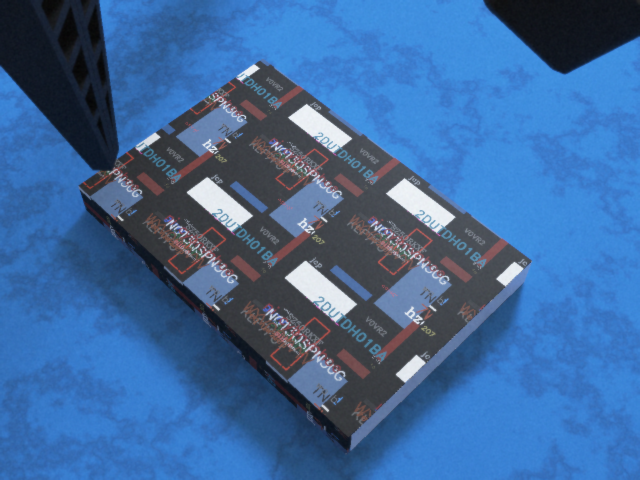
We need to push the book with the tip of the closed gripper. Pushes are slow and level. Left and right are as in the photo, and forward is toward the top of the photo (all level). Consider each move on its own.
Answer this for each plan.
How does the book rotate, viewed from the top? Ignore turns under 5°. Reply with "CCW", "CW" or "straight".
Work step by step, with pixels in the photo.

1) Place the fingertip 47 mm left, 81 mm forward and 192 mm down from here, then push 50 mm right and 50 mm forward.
Center of mass: (299, 234)
Path: (99, 276) to (208, 195)
Looking along the push, its line passes 50 mm left of the center of mass.
Pushing on the left turns it clockwise.
Answer: CW

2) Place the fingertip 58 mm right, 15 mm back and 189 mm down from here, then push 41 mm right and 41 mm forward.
Center of mass: (299, 234)
Path: (310, 462) to (401, 376)
Looking along the push, its line passes 92 mm right of the center of mass.
Pushing on the right turns it counterclockwise.
Answer: CCW

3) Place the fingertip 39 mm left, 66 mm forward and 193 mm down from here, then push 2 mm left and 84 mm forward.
Center of mass: (299, 234)
Path: (111, 303) to (127, 167)
Looking along the push, its line passes 92 mm left of the center of mass.
Pushing on the left turns it clockwise.
Answer: CW

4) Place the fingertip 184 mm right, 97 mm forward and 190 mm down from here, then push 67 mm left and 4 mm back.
Center of mass: (299, 234)
Path: (564, 251) to (431, 257)
Looking along the push, its line passes 20 mm left of the center of mass.
Pushing on the left turns it clockwise.
Answer: CW

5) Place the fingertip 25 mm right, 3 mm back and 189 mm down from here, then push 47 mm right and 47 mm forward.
Center of mass: (299, 234)
Path: (236, 437) to (341, 342)
Looking along the push, its line passes 60 mm right of the center of mass.
Pushing on the right turns it counterclockwise.
Answer: CCW

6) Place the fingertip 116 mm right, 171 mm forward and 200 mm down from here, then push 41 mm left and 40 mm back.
Center of mass: (299, 234)
Path: (417, 148) to (343, 207)
Looking along the push, its line passes 1 mm left of the center of mass.
That leaves almost no lever to turn it.
Answer: straight
